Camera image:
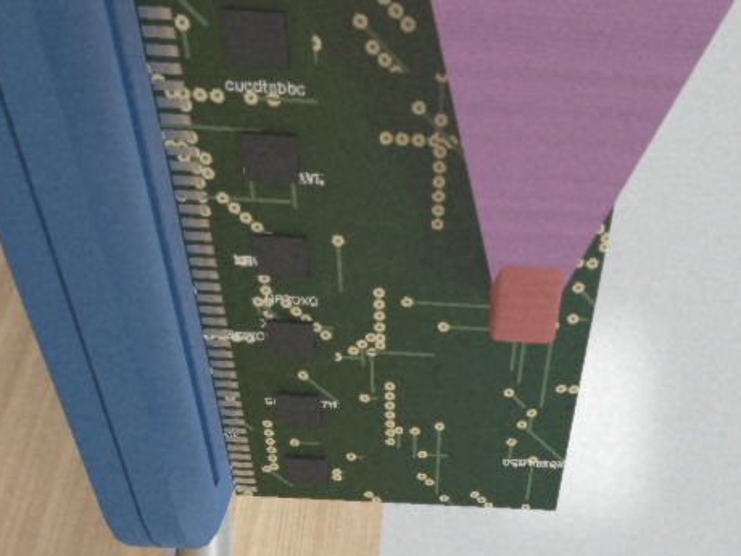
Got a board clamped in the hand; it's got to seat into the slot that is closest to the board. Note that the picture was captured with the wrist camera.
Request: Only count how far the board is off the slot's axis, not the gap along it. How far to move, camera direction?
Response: 1.3 mm away from the camera.

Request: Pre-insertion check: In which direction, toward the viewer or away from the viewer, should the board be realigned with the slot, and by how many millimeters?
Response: Away from the viewer, 1.3 mm

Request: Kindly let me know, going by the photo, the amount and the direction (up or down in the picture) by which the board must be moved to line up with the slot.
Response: Up, 1.0 mm

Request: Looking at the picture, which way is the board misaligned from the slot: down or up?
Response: Down
